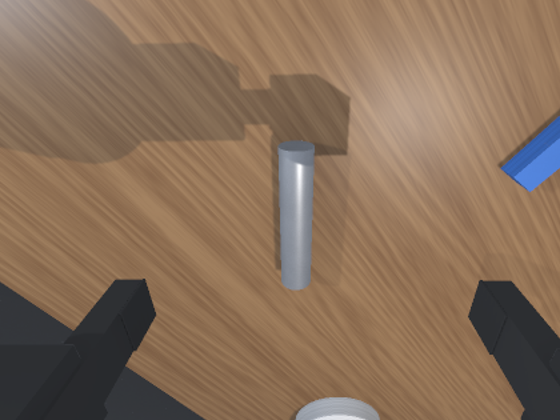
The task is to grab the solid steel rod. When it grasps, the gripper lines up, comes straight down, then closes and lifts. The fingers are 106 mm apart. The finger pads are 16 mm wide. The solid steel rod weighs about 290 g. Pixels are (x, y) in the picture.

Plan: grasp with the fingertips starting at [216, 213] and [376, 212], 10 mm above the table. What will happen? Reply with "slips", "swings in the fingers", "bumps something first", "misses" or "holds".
holds
